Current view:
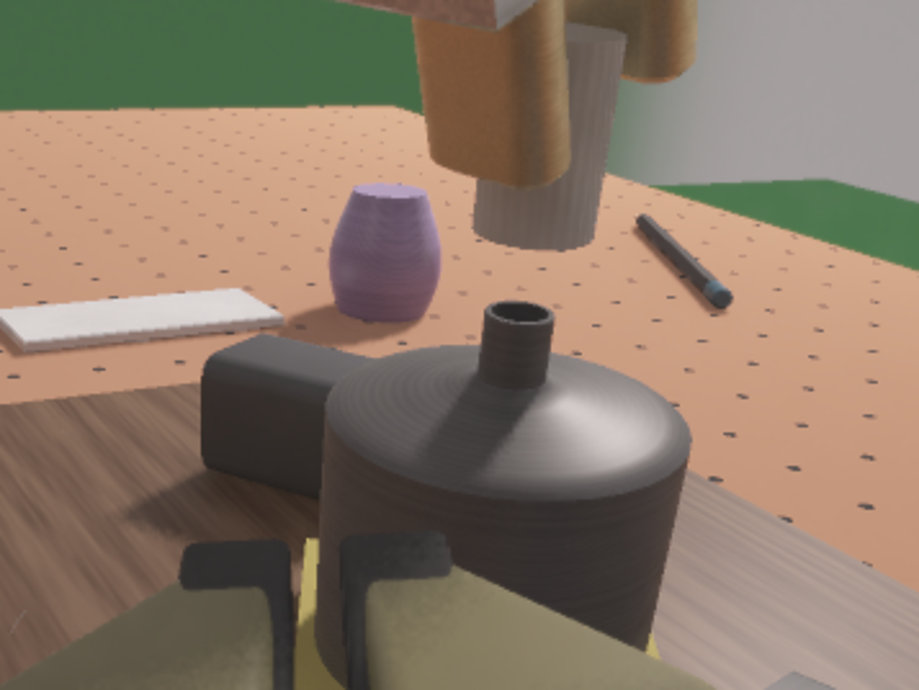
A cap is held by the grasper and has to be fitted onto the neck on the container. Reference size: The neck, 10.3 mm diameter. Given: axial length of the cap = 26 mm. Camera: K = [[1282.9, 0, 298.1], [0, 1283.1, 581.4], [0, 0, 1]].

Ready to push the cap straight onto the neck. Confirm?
Yes. It's lined up and straight, so slide it straight on.
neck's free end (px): [520, 311]
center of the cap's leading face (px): [532, 232]
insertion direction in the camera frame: [-0.04, 0.85, 0.53]
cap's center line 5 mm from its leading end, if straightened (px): [537, 196]
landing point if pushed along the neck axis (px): [521, 312]
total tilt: 0 degrees
